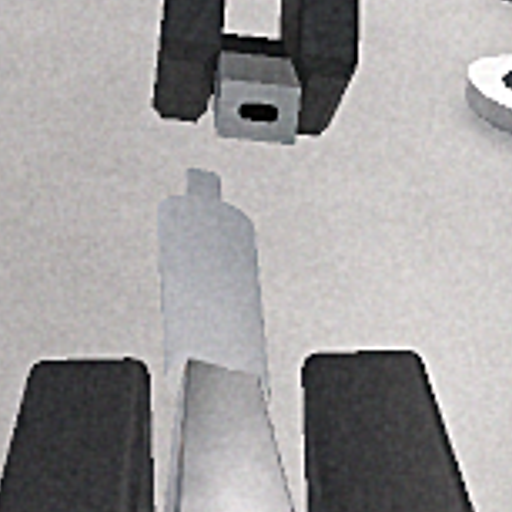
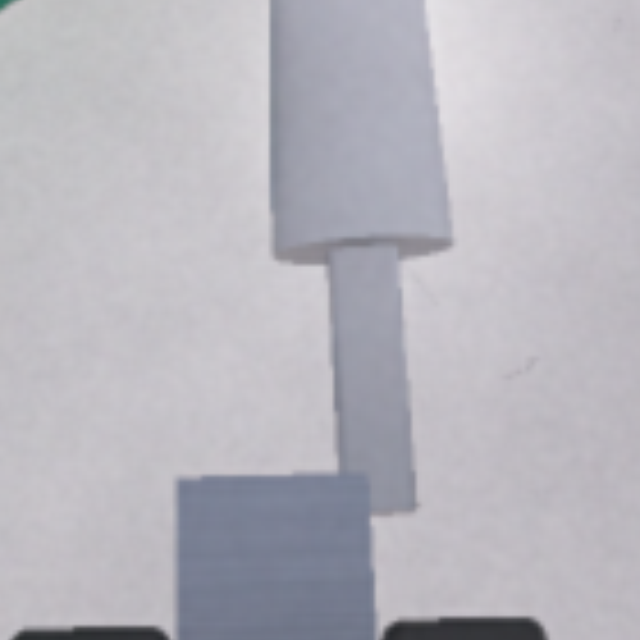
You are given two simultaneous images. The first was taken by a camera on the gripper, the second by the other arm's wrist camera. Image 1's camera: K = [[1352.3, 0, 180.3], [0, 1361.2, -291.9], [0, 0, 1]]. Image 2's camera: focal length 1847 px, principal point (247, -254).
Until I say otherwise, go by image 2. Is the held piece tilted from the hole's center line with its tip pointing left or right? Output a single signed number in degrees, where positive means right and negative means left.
+0.4
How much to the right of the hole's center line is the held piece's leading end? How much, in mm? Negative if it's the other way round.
+4.8
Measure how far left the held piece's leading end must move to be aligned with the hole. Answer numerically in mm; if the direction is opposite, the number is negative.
+4.8
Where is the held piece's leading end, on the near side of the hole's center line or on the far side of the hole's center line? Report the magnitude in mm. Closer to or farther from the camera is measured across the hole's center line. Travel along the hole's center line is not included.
Far side, 7.2 mm
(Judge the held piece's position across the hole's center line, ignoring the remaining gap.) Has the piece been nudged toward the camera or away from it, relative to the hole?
Away from it
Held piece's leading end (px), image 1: (202, 176)
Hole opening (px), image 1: (258, 112)
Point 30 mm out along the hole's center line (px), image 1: (279, 207)
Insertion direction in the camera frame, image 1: [0.00, 0.04, 1.00]
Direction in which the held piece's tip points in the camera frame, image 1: [-0.01, 0.03, 1.00]
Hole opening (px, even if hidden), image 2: (272, 489)
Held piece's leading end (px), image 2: (379, 513)
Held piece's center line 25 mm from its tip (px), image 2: (348, 29)
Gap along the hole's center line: 0.2 mm
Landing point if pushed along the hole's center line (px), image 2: (379, 517)
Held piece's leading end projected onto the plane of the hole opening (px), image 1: (202, 175)
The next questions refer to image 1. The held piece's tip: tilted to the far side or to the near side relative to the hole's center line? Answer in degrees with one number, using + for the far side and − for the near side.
-0.9
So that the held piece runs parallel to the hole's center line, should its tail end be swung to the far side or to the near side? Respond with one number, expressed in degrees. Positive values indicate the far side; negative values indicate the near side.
-0.9
